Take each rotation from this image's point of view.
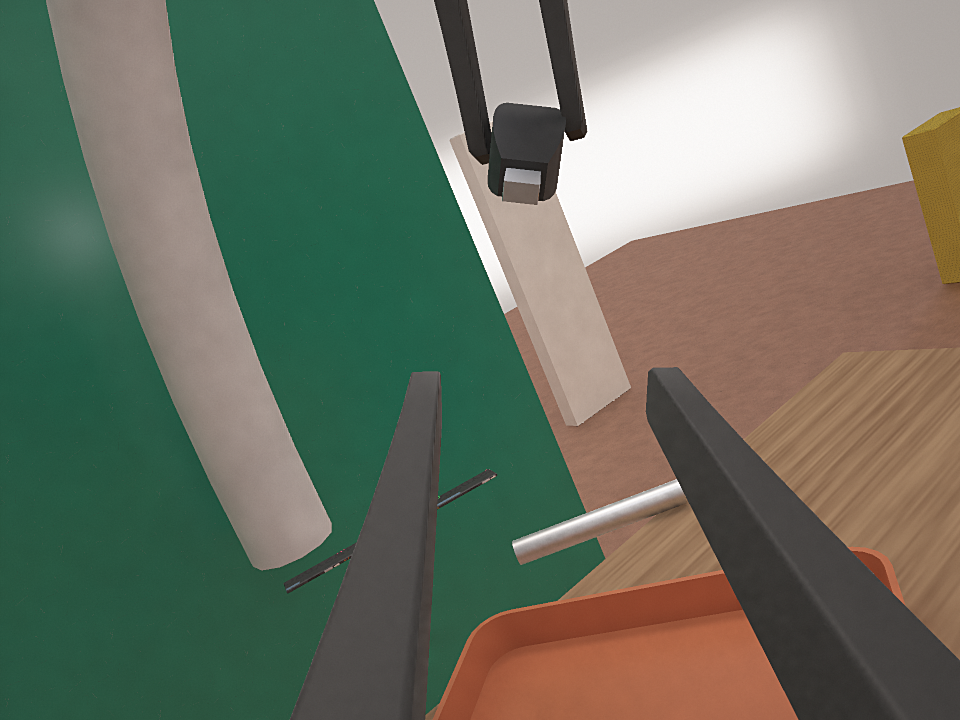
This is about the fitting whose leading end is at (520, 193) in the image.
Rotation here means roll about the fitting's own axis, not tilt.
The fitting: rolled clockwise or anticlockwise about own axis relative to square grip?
Clockwise
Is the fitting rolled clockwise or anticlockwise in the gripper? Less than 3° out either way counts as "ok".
Clockwise
